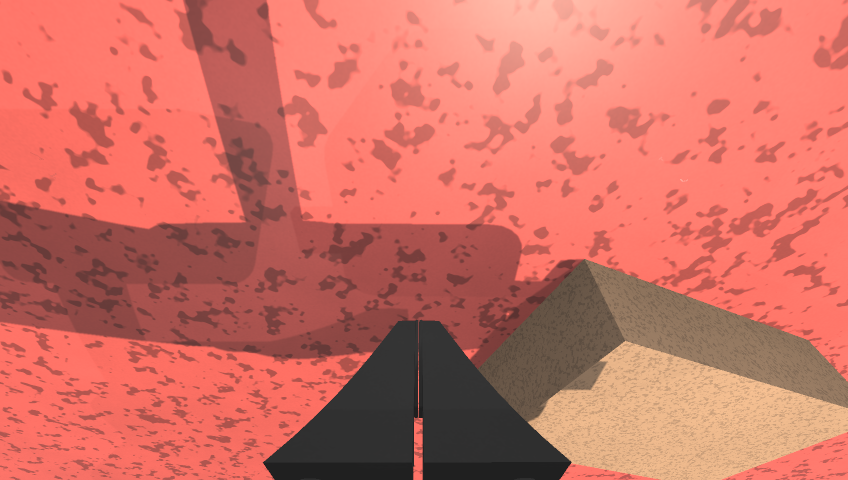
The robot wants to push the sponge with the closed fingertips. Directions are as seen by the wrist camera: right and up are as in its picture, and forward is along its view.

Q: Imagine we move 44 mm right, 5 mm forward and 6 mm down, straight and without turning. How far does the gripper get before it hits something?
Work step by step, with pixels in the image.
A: Path of the gripper's tip: [418, 325] to [560, 341]
Height above the table: 13 mm to 13 mm
After 27 mm, a finger hits the sponge at [558, 392].
Answer: About 27 mm
